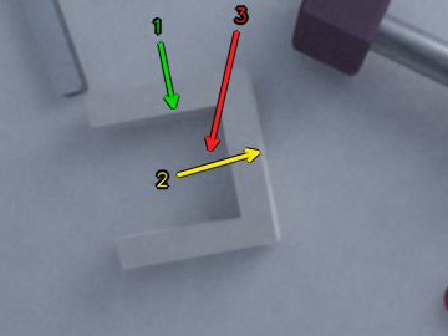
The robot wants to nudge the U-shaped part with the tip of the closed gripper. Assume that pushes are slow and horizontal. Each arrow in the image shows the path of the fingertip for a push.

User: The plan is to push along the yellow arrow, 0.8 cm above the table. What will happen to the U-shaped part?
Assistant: It slides along with almost no turn.
